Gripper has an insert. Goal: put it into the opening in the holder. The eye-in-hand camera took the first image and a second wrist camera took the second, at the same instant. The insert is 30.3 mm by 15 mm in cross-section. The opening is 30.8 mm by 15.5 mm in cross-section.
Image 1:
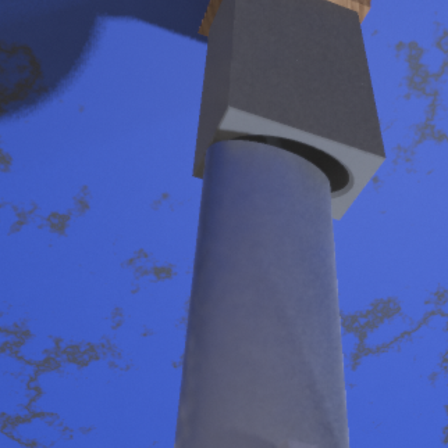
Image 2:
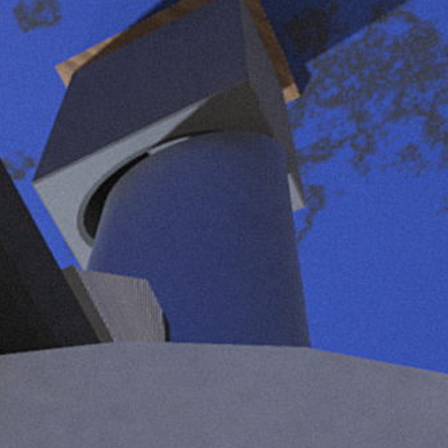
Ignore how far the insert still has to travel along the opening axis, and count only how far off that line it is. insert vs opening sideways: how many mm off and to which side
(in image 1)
4 mm, left
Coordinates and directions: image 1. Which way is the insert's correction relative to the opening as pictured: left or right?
Right
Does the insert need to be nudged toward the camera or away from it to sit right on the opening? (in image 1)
Away from it
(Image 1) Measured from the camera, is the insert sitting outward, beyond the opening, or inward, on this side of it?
Inward
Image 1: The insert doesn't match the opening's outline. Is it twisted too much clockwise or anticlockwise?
clockwise
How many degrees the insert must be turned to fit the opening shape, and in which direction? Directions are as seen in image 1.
3° counterclockwise
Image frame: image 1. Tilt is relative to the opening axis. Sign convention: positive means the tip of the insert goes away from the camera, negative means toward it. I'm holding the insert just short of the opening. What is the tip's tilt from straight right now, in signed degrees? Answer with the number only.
-2
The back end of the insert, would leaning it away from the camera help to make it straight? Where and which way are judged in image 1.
No
